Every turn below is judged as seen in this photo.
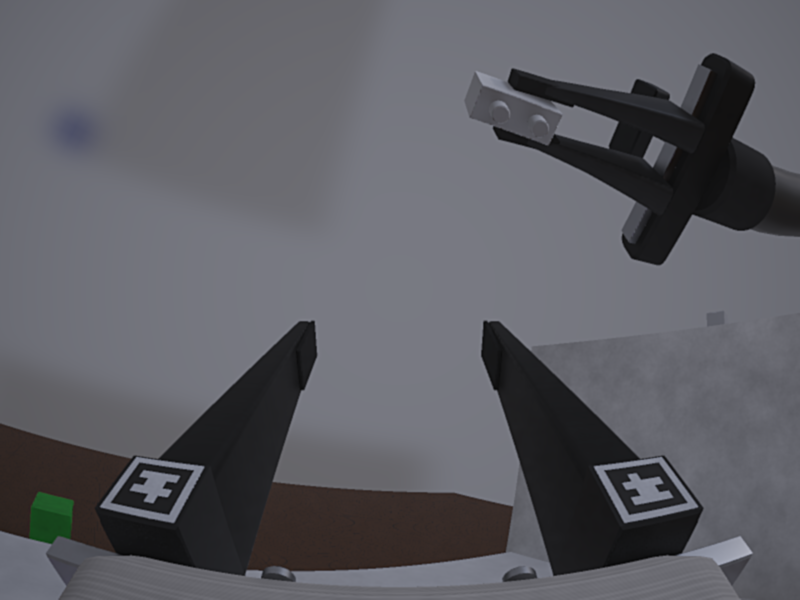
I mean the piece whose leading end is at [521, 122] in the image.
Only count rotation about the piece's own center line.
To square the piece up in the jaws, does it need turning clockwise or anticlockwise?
anticlockwise
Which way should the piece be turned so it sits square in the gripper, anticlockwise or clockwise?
anticlockwise
